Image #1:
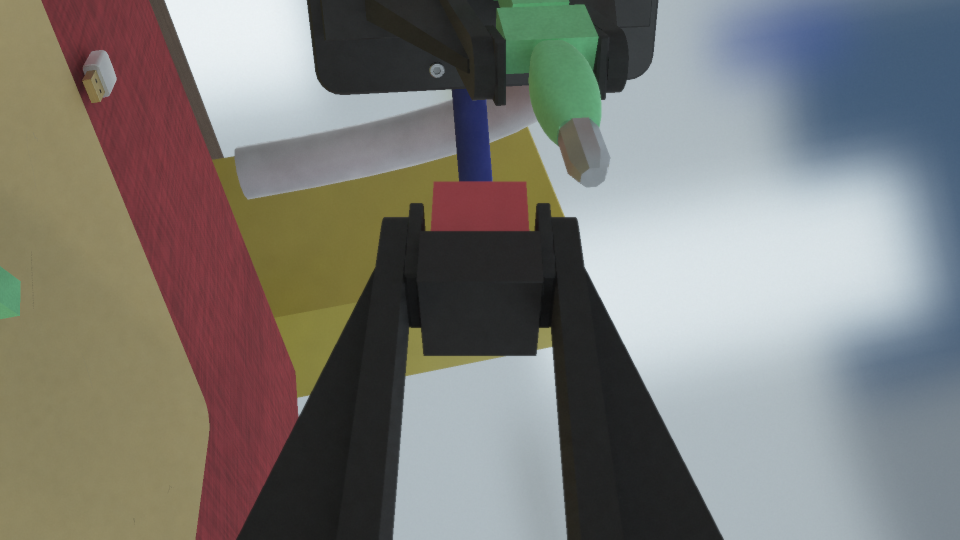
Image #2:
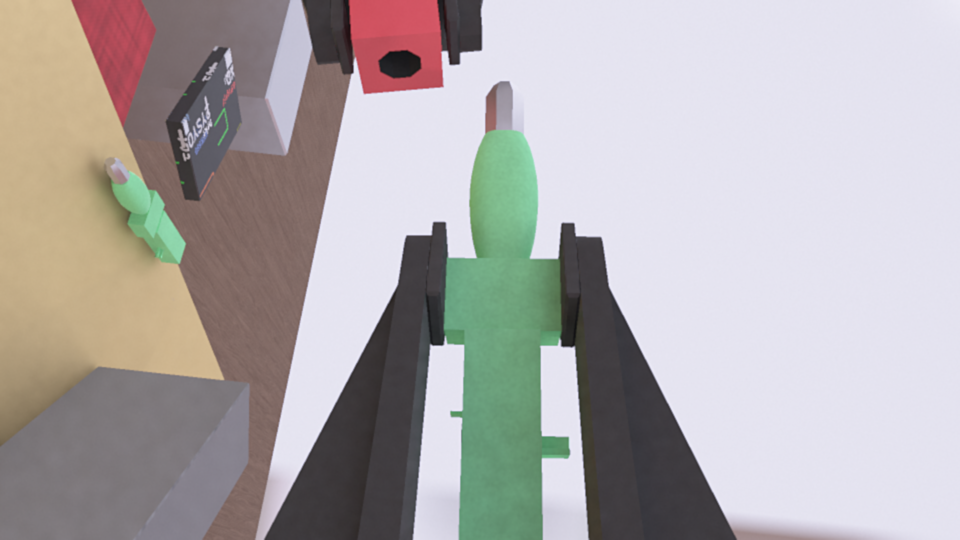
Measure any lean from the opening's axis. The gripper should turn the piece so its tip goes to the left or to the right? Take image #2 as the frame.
So the tip goes to the left.
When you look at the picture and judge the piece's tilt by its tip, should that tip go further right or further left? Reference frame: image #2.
The tip should go further left.
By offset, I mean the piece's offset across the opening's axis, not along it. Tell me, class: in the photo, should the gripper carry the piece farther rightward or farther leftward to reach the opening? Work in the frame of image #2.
It should carry it farther leftward.
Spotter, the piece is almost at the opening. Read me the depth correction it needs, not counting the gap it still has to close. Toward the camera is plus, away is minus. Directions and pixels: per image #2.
+7.6 mm
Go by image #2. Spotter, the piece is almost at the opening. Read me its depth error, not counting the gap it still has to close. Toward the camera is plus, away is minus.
-7.6 mm
